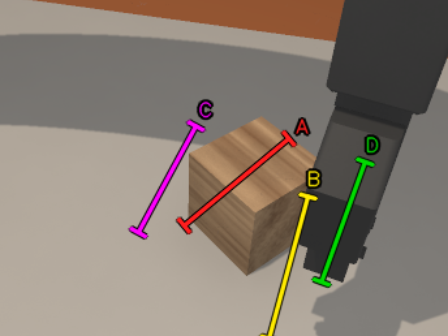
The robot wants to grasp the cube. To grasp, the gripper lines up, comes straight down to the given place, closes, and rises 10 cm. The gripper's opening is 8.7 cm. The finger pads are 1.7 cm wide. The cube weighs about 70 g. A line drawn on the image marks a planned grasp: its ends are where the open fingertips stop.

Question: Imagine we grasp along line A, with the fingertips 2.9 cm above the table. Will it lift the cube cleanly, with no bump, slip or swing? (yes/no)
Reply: yes
